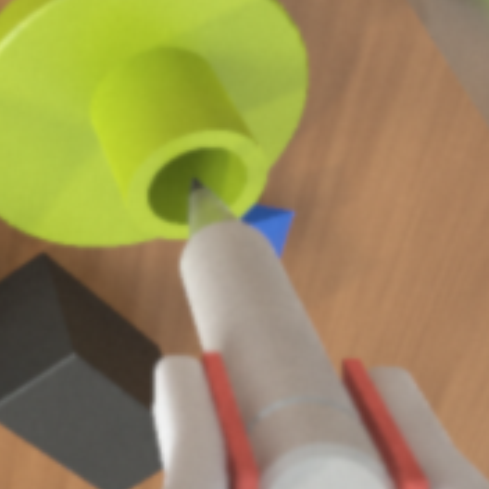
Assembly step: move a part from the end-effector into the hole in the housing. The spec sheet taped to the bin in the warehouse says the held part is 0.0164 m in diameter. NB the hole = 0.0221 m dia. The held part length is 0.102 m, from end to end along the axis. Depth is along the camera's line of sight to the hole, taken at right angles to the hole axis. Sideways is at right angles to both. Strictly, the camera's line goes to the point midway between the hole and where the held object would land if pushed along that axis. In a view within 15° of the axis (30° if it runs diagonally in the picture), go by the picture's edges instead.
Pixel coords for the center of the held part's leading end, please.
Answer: (195, 181)

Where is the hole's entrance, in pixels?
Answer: (197, 186)

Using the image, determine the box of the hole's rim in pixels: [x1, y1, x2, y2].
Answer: [147, 146, 247, 224]

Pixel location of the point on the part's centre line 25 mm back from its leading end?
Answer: (215, 232)

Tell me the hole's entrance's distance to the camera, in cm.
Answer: 23.6 cm

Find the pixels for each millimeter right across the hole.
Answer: 4.8

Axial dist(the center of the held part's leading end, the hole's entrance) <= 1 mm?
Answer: yes

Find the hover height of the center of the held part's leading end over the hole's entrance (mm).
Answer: 0.5

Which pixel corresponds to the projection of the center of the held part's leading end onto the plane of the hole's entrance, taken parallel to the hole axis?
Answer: (194, 180)

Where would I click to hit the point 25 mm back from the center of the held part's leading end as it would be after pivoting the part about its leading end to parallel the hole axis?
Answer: (242, 275)

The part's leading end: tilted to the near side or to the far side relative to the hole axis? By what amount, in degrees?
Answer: 26.7 degrees to the far side

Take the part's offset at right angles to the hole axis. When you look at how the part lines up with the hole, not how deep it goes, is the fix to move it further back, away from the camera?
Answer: Yes

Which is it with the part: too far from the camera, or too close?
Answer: Too close to the camera, 2.2 mm.
